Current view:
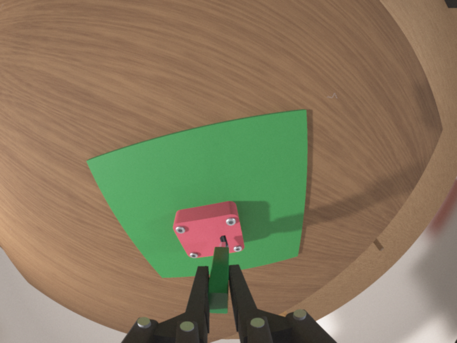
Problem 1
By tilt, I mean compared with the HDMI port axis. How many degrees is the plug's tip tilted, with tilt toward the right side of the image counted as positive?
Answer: 5°
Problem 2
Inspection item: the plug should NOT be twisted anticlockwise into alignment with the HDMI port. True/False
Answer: False
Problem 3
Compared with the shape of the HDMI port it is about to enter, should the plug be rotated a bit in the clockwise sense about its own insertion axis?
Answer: No
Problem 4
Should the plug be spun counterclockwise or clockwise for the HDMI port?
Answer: Counterclockwise
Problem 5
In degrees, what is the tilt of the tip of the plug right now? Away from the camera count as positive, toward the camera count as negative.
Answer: +20°
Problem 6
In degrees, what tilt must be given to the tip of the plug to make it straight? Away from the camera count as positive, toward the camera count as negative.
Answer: -20°
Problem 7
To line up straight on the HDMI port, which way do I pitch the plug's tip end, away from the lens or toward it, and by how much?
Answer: Toward the lens, 20°
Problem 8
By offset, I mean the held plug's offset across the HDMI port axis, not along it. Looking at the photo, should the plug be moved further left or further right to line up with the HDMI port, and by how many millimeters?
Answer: Further right, 1.6 mm
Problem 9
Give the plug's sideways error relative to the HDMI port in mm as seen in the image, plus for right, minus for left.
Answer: -1.6 mm
